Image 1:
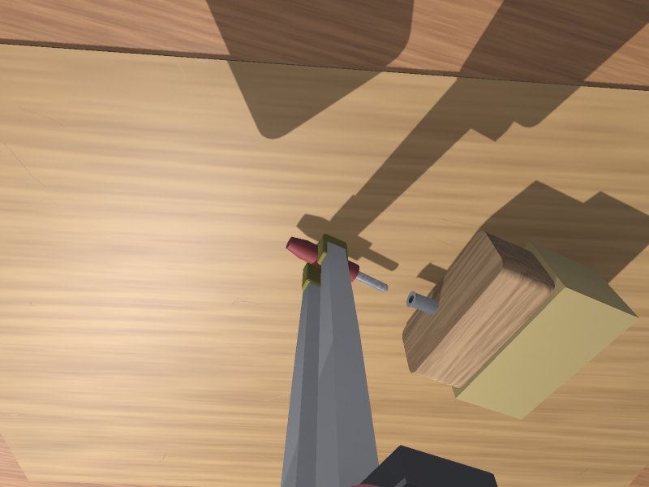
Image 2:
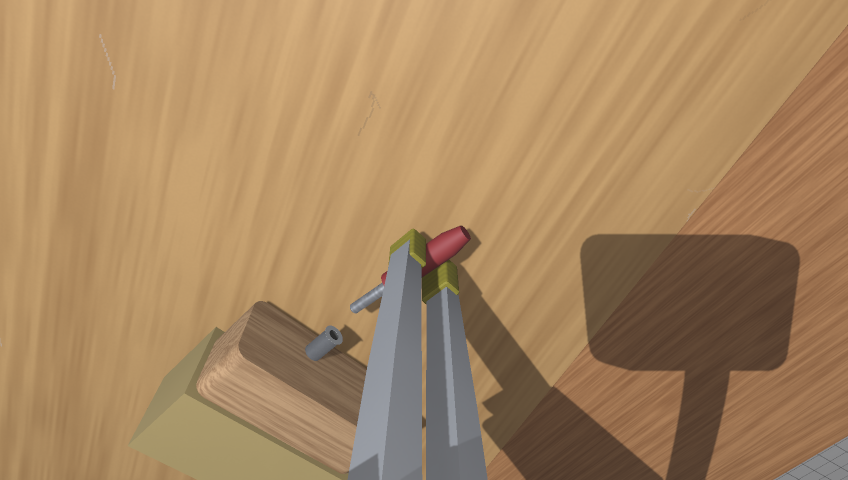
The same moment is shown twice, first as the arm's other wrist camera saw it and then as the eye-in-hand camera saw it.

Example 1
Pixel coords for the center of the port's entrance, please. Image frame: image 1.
(411, 299)

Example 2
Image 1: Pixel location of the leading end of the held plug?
(386, 288)

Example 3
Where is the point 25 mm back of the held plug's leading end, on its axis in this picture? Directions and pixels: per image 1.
(341, 267)

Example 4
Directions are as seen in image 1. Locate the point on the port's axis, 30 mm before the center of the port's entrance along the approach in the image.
(353, 277)

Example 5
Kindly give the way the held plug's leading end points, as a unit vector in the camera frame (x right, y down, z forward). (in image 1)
[0.86, 0.42, 0.28]

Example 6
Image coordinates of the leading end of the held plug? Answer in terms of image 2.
(352, 309)

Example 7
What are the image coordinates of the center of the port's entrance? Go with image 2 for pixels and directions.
(334, 335)

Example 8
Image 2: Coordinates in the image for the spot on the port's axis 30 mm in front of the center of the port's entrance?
(389, 289)

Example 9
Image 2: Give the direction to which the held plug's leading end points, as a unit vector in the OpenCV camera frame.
[-0.77, 0.54, 0.35]

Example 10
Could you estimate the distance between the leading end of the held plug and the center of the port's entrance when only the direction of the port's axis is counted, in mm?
12

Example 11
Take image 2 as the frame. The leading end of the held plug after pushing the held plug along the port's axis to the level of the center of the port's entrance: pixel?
(331, 327)

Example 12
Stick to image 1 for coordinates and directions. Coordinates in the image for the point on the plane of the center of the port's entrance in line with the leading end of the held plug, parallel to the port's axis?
(408, 297)

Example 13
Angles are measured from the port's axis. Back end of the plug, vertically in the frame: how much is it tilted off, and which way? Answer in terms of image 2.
5°, down

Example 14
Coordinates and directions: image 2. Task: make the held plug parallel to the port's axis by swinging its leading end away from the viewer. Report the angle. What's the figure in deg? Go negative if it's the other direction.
+2

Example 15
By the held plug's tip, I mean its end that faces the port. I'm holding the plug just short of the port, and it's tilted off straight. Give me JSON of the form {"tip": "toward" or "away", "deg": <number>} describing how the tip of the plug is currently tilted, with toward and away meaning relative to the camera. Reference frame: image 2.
{"tip": "toward", "deg": 2}

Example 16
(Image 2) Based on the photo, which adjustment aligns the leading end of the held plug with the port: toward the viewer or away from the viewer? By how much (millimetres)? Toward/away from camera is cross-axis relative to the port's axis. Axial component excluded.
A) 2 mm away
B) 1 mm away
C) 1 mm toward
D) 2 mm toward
D

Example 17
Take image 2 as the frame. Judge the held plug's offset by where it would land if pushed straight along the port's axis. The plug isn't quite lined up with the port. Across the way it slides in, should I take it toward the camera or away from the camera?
toward
